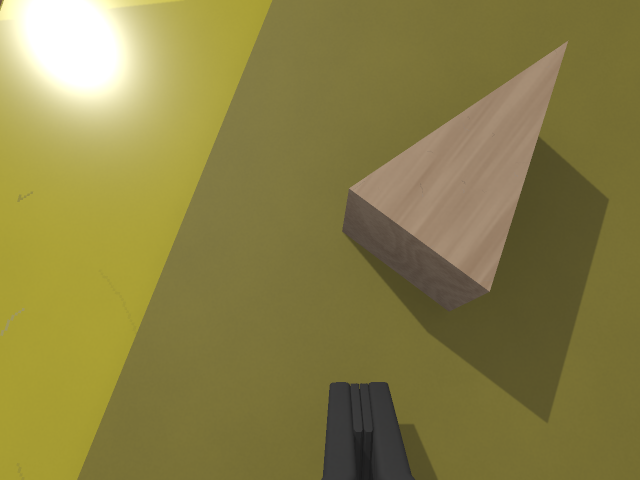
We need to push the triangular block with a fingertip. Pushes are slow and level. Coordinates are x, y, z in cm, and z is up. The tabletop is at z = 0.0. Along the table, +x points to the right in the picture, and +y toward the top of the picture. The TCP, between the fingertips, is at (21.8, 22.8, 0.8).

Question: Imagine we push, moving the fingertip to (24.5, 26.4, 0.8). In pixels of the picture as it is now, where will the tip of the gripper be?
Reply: (454, 271)

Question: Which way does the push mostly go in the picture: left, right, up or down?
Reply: up

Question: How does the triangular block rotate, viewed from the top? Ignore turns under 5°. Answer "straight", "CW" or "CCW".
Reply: CCW
